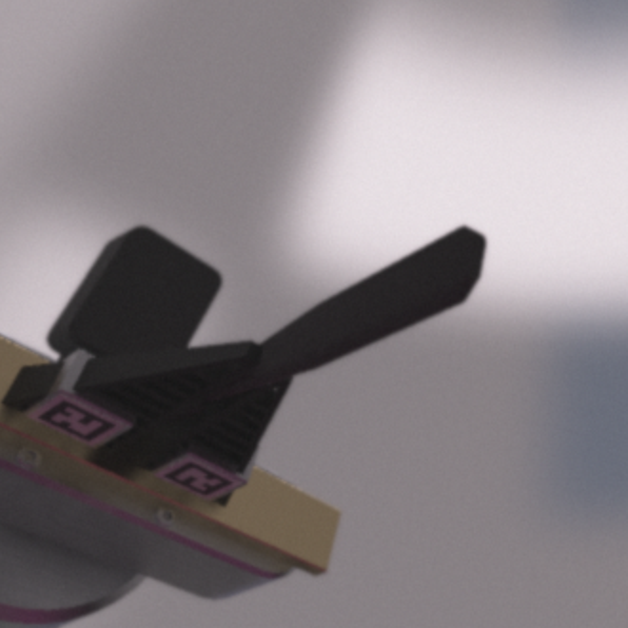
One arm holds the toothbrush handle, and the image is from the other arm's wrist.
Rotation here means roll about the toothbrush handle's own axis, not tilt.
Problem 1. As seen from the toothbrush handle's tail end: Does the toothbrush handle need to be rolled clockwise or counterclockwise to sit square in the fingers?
Counterclockwise
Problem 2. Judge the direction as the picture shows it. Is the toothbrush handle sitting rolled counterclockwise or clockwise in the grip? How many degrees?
7 deg counterclockwise
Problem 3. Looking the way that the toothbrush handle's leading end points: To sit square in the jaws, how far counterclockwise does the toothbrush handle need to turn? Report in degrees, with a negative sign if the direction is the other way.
7
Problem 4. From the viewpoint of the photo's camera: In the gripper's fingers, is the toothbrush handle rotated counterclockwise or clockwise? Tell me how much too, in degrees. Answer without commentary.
7 deg counterclockwise
